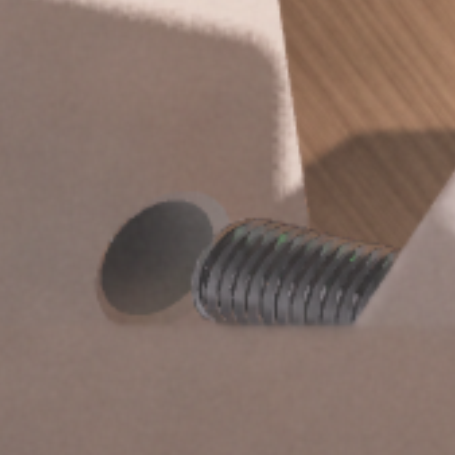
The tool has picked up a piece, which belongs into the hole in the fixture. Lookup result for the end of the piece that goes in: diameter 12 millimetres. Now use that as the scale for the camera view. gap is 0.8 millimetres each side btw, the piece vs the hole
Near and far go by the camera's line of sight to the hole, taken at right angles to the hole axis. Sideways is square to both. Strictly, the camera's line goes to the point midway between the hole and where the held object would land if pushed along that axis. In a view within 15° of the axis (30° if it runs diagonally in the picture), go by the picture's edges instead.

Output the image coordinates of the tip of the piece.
(237, 268)

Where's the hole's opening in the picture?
(169, 259)

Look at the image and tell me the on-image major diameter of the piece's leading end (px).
114 px

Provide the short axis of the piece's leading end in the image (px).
77 px

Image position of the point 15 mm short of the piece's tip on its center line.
(343, 295)

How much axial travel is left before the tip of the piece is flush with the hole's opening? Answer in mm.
11 mm

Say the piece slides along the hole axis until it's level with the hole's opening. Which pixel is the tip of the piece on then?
(168, 249)

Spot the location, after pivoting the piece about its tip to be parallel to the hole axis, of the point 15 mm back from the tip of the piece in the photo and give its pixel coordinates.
(342, 298)

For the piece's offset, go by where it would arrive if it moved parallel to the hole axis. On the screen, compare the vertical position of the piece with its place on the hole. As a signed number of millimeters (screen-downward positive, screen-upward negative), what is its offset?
-1 mm

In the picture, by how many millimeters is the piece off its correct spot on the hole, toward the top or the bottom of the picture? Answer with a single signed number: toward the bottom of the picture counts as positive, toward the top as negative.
-1 mm

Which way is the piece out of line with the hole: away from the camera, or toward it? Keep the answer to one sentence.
It is out of line toward the camera.

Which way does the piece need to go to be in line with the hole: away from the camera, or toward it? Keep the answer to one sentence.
It needs to go away from the camera.

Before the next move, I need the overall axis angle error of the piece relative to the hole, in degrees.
1°
